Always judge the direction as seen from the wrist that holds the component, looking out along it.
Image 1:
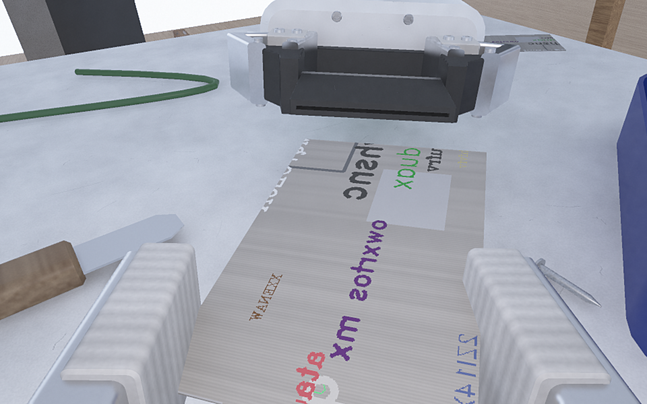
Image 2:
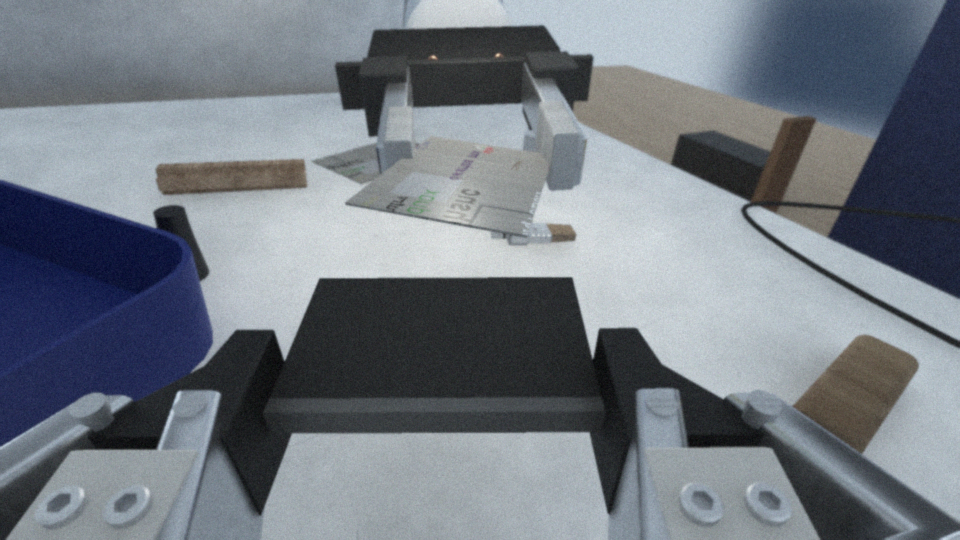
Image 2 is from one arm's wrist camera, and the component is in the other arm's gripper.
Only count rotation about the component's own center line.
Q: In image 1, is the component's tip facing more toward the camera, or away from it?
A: away
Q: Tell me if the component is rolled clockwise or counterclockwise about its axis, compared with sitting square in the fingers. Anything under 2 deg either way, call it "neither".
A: counterclockwise
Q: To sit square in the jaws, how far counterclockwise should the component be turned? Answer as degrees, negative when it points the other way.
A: -7
